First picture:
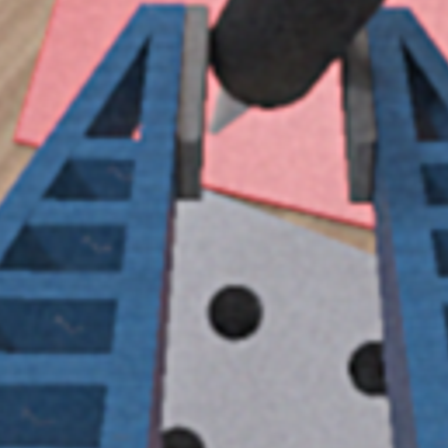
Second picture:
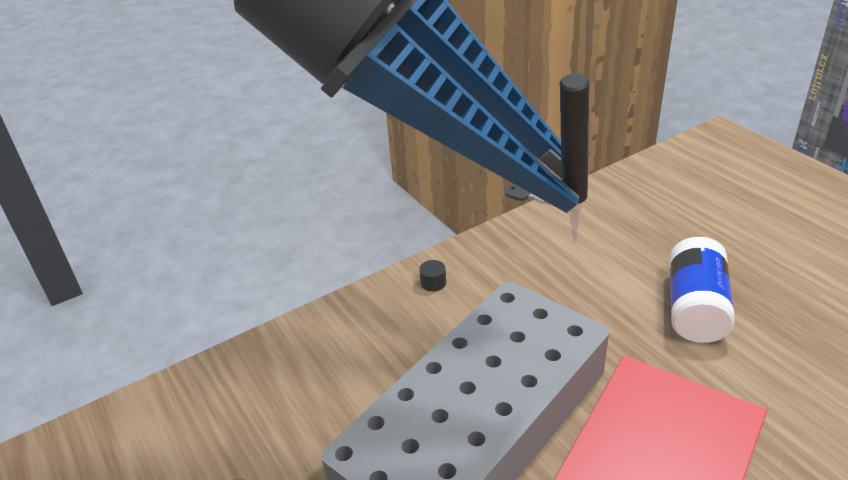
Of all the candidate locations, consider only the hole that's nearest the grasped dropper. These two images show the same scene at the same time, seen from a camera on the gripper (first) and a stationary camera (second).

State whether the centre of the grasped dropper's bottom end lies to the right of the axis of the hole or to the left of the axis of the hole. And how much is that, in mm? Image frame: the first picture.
left, 2.4 mm
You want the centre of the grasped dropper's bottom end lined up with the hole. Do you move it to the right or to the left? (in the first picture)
right
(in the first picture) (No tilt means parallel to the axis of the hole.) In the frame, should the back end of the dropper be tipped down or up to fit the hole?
up
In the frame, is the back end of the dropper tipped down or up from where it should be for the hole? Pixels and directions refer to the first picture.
down
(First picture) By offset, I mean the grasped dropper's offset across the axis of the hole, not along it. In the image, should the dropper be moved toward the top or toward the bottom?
Bottom
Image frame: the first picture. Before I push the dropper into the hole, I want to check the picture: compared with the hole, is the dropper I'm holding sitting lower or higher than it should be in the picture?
higher
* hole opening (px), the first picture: (235, 312)
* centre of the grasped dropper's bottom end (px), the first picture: (213, 129)
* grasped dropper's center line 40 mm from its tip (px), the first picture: (280, 30)
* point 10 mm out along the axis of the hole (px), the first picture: (235, 301)
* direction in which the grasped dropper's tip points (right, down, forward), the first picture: [-0.18, 0.30, 0.94]
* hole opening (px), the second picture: (552, 355)
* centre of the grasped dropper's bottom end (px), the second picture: (574, 241)
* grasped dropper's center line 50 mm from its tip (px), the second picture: (574, 168)
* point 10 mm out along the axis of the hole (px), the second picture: (553, 343)
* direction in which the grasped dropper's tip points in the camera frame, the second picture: [0.15, 0.67, 0.72]
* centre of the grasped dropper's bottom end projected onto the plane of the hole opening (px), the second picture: (565, 354)
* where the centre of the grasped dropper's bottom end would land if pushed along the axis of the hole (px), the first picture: (221, 271)
